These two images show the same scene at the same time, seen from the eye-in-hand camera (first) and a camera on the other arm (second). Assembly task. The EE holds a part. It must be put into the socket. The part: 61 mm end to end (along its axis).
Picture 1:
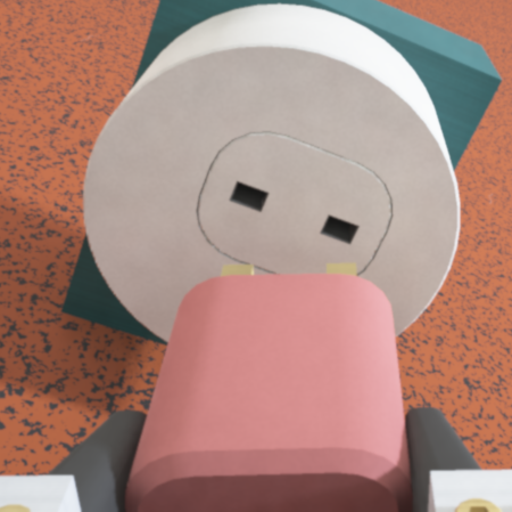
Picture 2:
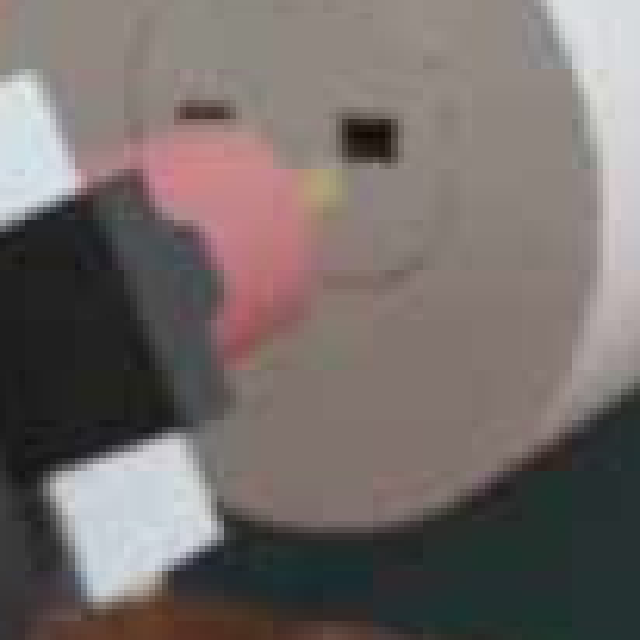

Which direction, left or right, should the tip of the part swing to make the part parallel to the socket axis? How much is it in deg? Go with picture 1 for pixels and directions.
Right, 1°
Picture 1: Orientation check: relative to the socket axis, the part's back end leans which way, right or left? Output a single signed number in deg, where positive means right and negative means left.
1
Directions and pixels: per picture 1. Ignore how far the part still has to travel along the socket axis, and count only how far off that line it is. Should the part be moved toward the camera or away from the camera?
toward the camera
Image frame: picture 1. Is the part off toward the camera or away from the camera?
away from the camera
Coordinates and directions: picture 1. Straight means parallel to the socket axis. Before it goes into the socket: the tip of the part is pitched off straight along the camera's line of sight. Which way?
Toward the lens
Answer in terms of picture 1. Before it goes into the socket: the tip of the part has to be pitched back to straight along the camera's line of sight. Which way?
Away from the lens
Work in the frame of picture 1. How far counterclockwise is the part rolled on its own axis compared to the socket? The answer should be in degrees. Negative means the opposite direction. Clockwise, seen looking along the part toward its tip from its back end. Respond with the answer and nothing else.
23
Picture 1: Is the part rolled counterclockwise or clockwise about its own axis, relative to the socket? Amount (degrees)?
Counterclockwise, 23°
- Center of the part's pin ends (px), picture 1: (290, 270)
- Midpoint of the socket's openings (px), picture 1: (294, 213)
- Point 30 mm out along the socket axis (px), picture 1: (285, 288)
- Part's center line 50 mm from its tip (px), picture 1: (274, 457)
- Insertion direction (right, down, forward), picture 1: [-0.02, -0.43, 0.90]
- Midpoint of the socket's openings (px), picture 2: (284, 132)
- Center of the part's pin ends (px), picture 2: (241, 215)
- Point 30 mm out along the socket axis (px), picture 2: (131, 191)
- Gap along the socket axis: 13.1 mm
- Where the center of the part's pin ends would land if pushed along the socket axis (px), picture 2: (304, 188)
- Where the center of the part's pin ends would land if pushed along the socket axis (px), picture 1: (294, 239)
